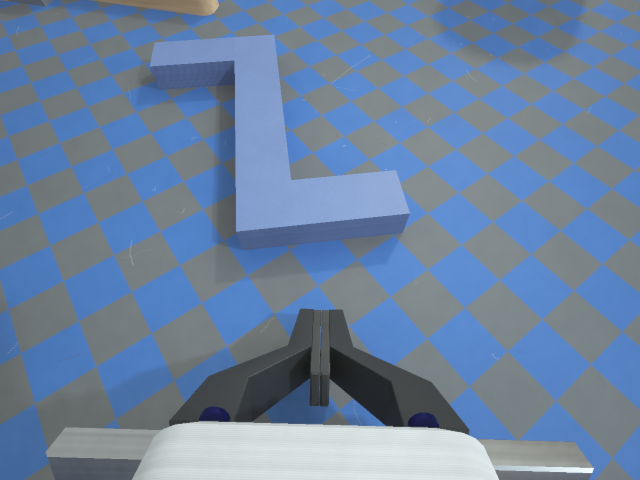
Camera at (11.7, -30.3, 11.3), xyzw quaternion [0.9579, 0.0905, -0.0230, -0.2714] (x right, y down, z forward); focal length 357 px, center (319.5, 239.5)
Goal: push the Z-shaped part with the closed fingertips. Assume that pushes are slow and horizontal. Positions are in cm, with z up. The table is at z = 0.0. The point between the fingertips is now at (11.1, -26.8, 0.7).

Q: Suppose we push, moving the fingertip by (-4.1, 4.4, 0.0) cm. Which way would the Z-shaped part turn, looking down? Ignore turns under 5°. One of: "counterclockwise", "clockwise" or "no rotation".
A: clockwise

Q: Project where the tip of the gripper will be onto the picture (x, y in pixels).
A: (235, 193)

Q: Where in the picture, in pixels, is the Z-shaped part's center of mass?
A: (261, 124)

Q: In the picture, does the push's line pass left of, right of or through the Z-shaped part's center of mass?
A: Left of it
